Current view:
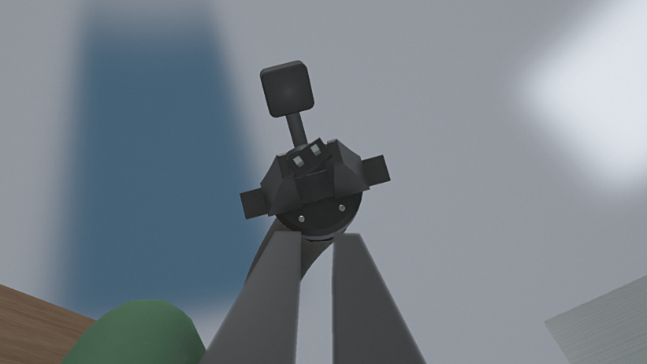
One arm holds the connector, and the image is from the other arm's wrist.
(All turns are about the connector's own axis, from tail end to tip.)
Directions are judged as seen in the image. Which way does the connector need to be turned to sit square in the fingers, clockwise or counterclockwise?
clockwise
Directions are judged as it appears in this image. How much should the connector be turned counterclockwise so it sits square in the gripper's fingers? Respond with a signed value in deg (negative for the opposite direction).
-19
